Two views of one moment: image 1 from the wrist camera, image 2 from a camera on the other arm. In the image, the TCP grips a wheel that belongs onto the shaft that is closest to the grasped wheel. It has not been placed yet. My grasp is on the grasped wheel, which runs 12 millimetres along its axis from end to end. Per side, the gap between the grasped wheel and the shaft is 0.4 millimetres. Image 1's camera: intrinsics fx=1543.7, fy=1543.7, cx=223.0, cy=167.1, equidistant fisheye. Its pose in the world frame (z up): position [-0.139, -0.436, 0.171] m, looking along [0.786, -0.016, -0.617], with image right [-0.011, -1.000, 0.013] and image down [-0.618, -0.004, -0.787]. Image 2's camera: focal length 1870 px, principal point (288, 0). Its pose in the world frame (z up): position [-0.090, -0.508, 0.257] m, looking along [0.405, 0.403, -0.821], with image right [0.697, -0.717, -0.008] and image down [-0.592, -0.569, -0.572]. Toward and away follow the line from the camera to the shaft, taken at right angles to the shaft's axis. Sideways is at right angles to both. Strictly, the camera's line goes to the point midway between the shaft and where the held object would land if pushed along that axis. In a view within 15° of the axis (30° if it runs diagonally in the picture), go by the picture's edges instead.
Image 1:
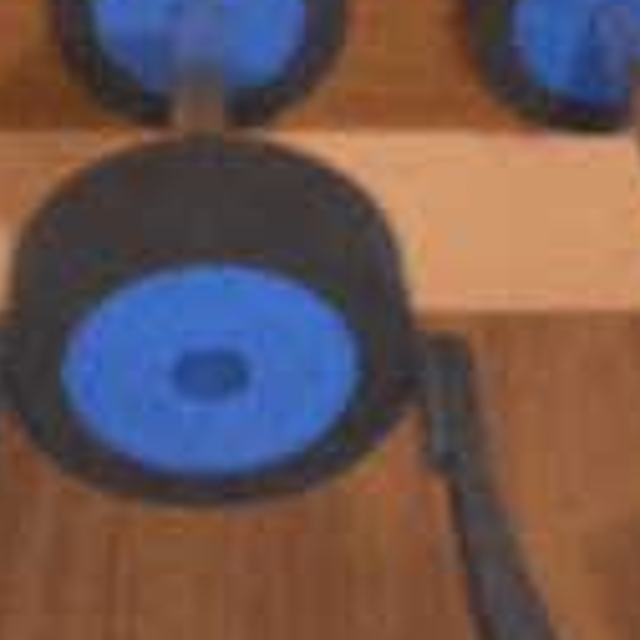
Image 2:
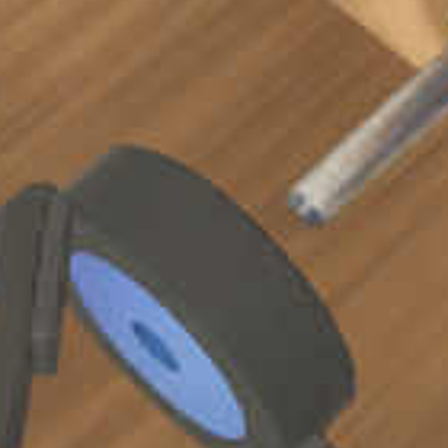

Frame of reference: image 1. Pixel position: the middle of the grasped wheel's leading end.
(206, 289)
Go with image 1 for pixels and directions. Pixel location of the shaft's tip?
(197, 238)
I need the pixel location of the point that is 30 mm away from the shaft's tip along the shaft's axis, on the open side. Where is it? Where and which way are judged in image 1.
(197, 455)
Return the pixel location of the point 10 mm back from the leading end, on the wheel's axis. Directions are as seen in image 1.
(209, 362)
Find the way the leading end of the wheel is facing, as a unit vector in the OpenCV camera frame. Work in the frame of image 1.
[-0.04, -0.62, 0.79]
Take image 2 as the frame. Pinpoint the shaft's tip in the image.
(297, 218)
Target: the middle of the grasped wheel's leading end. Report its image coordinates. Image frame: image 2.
(230, 274)
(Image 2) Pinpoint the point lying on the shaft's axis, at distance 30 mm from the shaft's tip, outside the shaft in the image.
(105, 394)
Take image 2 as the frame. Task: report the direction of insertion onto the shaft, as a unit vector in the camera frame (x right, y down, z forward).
[0.70, -0.59, 0.40]
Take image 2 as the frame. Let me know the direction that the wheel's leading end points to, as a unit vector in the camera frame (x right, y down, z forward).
[0.68, -0.61, 0.42]
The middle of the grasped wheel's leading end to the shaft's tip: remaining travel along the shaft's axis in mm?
11.6 mm
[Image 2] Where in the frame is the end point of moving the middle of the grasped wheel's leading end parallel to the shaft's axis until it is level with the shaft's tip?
(302, 208)
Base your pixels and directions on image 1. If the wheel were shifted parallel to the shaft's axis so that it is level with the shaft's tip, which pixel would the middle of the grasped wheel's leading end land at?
(206, 212)
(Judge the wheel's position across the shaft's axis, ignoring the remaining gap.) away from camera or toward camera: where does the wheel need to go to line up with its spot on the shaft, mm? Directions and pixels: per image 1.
away from camera, 3.6 mm
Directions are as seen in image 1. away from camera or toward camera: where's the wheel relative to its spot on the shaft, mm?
toward camera, 3.6 mm
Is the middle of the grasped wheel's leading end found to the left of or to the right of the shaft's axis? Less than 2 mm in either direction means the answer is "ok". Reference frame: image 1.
ok
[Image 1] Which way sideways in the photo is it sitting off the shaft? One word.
right
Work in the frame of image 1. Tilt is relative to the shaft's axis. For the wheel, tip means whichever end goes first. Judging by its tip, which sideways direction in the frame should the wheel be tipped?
Right
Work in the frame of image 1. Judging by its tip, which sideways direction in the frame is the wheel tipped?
Left
